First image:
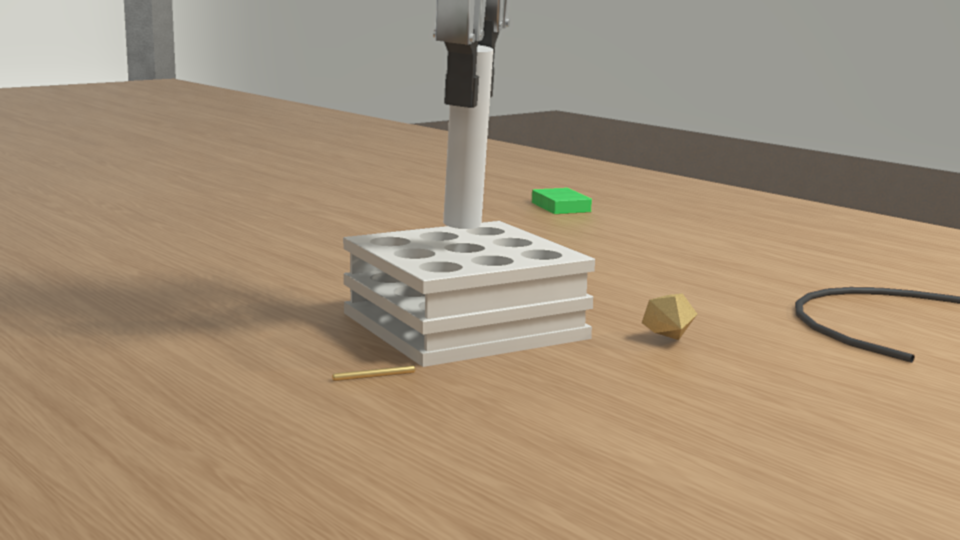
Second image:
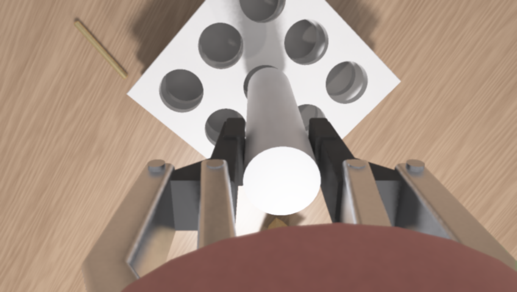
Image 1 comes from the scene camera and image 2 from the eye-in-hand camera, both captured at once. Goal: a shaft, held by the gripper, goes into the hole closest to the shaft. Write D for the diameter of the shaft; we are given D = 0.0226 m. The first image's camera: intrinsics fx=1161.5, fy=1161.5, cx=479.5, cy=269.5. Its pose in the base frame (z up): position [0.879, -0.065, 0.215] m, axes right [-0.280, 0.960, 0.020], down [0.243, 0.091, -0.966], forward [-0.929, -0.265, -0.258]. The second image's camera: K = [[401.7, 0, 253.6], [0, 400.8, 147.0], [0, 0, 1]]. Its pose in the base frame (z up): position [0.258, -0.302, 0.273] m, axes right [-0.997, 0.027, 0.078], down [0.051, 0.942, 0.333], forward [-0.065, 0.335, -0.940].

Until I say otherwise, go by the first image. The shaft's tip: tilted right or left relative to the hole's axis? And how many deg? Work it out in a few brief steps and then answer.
Tip at (462, 223)
50 mm back along its center line: (467, 140)
If it were straight, that would be at (463, 139)
The difference has a component of 3.7 px right
At about 1.72 px/mm, that's 3.7 / 1.72 = 2.2 mm
Its tail end leans asin(2.2 / 50) = 3° that way, so its tip points left
Answer: 3° left
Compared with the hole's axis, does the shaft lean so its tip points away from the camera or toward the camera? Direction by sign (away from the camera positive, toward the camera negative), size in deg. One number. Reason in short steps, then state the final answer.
If it were straight, the shaft would be seen about 77° from end-on
It's seen about 72° from end-on
Its tail end leans 77 - 72 = 5° toward the camera, so its tip points away from the camera
Answer: 5
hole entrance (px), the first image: (464, 247)
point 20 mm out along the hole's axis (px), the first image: (465, 215)
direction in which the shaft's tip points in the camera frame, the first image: [-0.06, 0.94, 0.35]
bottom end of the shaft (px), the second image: (269, 88)
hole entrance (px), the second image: (265, 87)
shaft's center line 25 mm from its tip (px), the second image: (271, 102)
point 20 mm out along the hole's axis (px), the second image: (269, 94)
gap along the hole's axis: 14.8 mm
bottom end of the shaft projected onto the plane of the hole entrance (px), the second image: (266, 83)
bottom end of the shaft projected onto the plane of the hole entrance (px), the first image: (461, 247)
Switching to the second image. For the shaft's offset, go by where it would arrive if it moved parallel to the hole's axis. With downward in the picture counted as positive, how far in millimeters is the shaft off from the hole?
-2.0 mm
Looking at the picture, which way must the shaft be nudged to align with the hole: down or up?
Down
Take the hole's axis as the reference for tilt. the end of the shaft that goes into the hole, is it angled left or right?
right
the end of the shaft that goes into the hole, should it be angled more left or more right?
left
